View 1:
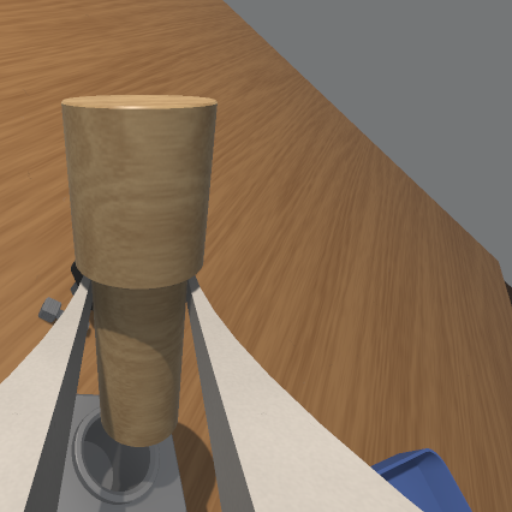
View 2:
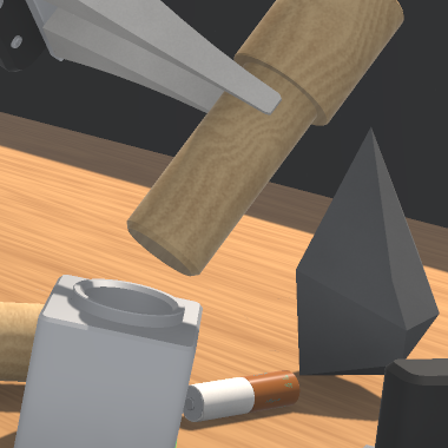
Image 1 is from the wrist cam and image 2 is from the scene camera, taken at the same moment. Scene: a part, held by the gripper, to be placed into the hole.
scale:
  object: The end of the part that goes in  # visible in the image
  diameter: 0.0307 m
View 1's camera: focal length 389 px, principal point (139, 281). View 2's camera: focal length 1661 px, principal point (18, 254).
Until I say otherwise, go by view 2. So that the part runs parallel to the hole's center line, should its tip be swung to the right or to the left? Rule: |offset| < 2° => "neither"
right
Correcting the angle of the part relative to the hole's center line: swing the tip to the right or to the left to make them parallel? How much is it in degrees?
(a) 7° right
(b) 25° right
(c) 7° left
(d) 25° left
b
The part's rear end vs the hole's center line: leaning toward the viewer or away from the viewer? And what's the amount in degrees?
away, 23°
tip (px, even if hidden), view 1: (139, 417)
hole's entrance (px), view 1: (119, 449)
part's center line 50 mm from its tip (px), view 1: (139, 313)
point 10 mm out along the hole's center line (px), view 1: (130, 442)
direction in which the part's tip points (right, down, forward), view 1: [0.00, 0.88, 0.48]
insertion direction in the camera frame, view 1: [-0.46, 0.58, 0.67]
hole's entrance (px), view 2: (129, 296)
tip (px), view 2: (159, 252)
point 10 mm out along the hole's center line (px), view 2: (134, 268)
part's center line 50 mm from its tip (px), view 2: (245, 137)
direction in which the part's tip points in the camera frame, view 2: [-0.60, 0.79, -0.10]
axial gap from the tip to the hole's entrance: 17.8 mm
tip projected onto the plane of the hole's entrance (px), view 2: (149, 301)
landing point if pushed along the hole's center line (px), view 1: (120, 431)
